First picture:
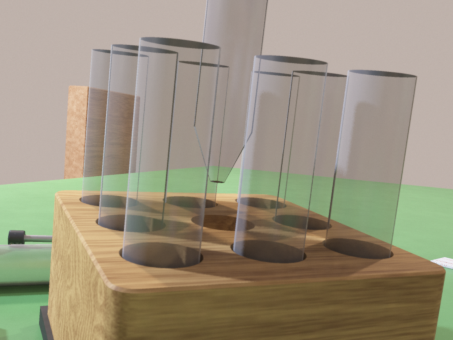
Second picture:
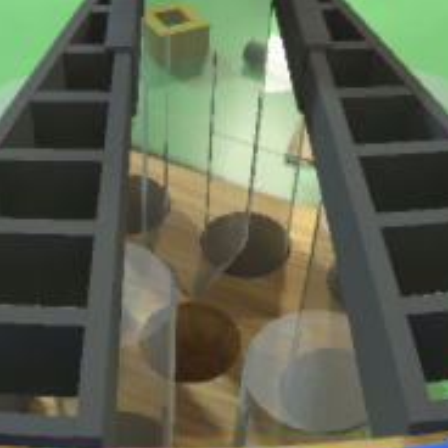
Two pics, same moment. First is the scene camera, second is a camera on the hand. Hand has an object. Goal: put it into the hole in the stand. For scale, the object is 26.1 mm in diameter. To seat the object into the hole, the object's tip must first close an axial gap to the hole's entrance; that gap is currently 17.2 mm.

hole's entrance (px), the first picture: [223, 222]
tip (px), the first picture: [217, 181]
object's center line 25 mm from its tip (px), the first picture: [223, 125]
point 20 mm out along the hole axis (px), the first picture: [227, 177]
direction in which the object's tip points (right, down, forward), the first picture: [-0.11, 0.99, 0.12]
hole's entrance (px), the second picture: [190, 341]
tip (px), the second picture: [191, 288]
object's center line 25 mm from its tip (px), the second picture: [195, 225]
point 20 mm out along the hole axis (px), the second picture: [192, 298]
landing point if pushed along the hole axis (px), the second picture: [189, 325]
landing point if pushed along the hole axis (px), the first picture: [213, 219]
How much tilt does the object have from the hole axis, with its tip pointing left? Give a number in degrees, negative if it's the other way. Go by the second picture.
1
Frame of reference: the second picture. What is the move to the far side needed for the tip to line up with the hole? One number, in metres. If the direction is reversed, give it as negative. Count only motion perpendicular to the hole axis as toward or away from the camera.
-0.0057
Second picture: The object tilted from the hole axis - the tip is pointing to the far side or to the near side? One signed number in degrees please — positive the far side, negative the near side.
0
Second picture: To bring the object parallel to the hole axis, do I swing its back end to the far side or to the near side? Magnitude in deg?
0°
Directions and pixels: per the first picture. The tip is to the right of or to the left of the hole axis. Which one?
left
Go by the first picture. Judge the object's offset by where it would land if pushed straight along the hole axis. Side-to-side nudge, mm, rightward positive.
4.4 mm
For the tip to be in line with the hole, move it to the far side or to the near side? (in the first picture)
near side
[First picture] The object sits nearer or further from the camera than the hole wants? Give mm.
Further, 3.7 mm.
